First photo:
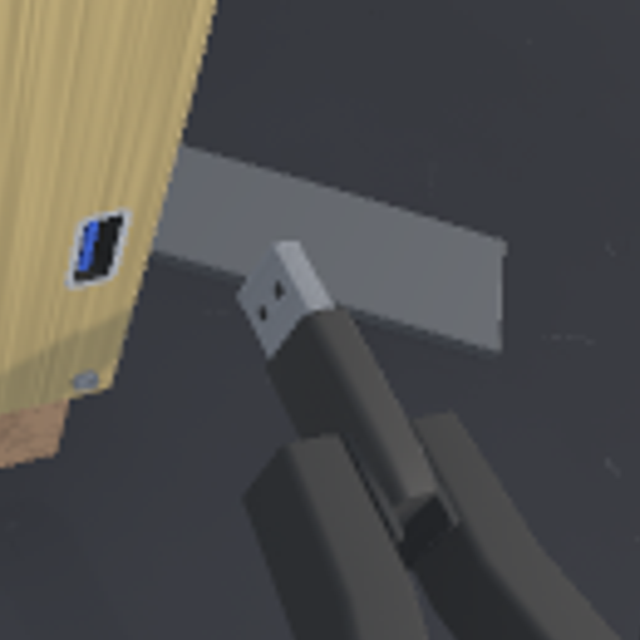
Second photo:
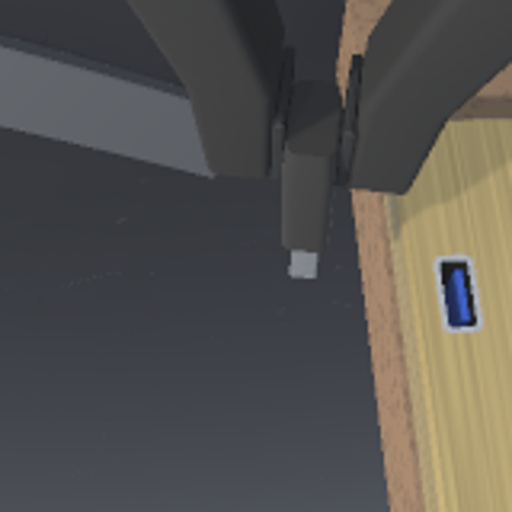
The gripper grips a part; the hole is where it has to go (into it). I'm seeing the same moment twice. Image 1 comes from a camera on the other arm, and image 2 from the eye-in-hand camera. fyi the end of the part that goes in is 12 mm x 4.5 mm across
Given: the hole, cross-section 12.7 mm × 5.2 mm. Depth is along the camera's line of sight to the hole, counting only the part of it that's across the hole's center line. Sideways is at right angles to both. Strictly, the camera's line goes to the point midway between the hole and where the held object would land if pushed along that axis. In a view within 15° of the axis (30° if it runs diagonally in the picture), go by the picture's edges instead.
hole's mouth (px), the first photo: [97, 250]
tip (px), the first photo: [265, 267]
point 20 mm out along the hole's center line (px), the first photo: [157, 378]
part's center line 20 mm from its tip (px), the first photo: [329, 387]
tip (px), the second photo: [306, 247]
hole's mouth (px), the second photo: [458, 293]
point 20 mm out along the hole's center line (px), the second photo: [483, 246]
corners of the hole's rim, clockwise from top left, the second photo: [438, 261], [467, 260], [477, 326], [449, 328]
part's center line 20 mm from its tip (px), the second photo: [309, 189]
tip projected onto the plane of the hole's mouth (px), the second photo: [305, 252]
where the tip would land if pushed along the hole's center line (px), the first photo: [259, 256]

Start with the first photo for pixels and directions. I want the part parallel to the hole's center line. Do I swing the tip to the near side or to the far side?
far side

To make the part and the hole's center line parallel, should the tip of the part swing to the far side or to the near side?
far side

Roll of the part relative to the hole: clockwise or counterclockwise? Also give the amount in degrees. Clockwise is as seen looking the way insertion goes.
clockwise, 11°

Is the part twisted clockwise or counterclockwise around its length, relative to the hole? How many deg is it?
clockwise, 11°

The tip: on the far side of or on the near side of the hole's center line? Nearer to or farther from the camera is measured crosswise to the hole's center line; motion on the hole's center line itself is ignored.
far side

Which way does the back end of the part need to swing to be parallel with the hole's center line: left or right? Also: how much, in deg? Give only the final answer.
0°
